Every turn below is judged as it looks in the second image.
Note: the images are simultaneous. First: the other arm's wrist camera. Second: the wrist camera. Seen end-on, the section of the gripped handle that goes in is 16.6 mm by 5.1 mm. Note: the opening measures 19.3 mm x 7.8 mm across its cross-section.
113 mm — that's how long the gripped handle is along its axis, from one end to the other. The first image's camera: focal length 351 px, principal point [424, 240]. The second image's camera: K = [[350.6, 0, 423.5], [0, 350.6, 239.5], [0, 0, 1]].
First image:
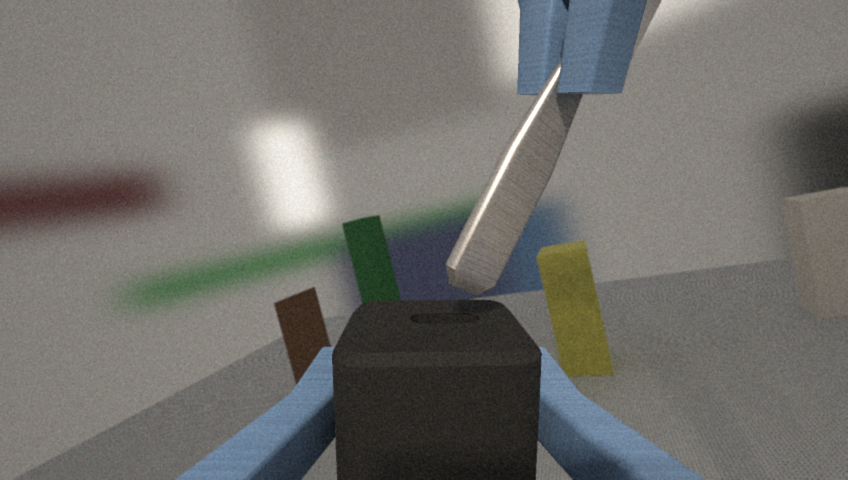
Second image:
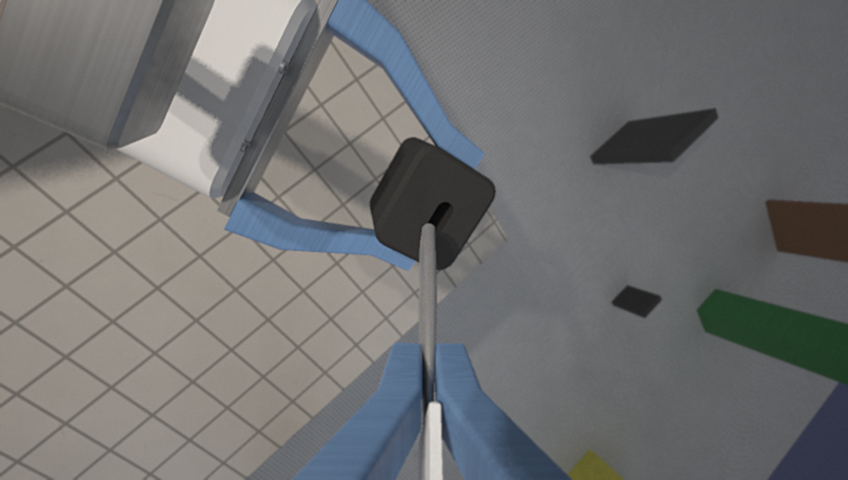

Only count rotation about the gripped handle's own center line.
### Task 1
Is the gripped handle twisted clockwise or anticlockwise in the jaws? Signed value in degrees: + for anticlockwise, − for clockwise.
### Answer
-5
